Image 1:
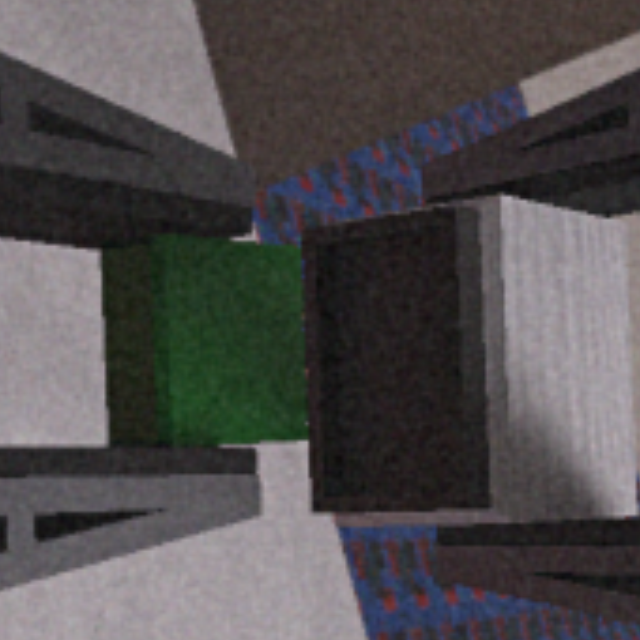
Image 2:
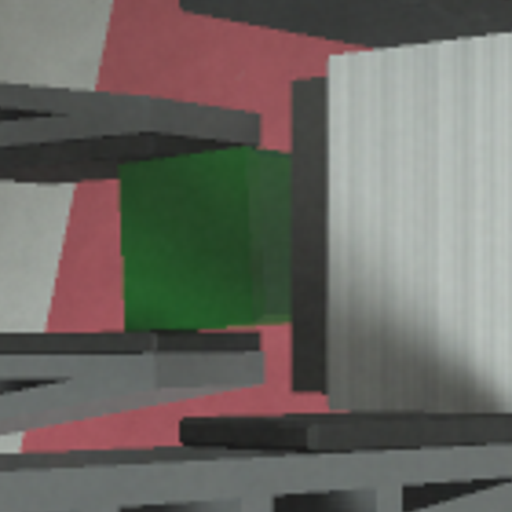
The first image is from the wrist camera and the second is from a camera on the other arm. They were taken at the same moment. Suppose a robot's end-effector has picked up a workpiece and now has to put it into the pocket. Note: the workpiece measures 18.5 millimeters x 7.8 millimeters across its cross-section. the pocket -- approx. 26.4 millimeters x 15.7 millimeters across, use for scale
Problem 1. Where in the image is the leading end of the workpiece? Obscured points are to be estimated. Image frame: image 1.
(278, 346)
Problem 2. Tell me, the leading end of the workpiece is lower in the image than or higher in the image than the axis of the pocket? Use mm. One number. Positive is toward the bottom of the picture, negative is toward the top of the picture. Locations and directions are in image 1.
-1
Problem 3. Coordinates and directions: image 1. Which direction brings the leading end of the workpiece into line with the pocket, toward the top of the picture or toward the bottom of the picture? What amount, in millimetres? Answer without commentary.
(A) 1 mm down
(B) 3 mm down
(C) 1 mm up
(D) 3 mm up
A
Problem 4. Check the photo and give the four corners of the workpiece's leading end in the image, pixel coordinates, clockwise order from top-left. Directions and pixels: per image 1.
(251, 262), (299, 257), (306, 431), (258, 433)
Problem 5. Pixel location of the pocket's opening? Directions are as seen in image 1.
(380, 364)
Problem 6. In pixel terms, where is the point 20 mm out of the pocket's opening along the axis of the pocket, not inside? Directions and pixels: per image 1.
(255, 355)
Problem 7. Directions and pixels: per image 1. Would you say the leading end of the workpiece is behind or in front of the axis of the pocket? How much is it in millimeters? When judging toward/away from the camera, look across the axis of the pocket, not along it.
Behind, 3 mm
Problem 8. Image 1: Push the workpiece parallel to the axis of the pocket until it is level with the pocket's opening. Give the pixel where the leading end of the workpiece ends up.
(356, 352)
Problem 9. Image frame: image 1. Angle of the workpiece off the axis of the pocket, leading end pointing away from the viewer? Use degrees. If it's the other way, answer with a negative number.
0
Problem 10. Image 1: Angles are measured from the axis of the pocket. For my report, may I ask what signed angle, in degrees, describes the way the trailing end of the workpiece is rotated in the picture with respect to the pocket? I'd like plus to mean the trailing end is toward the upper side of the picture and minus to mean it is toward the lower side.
-2°
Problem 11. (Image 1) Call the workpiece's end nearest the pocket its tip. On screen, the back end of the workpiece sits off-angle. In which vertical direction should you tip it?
Up
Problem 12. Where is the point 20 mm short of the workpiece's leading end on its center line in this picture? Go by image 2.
(148, 249)
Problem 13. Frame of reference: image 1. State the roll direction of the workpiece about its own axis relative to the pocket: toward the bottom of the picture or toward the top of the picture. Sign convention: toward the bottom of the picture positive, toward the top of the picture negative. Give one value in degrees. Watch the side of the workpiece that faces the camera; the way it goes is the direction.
1
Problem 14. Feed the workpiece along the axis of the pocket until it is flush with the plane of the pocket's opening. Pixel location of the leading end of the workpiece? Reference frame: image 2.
(375, 230)
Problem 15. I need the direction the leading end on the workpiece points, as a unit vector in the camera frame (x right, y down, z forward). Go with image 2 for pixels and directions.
[0.85, -0.04, -0.53]
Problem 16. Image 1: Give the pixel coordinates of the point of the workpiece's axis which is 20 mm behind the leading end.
(136, 343)
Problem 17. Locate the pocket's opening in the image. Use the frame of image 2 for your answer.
(356, 243)
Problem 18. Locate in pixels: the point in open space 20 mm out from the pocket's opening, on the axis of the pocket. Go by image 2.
(211, 250)
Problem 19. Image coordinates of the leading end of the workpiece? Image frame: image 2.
(281, 235)
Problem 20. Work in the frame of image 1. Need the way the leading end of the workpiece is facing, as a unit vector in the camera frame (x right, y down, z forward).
[0.63, -0.03, 0.77]
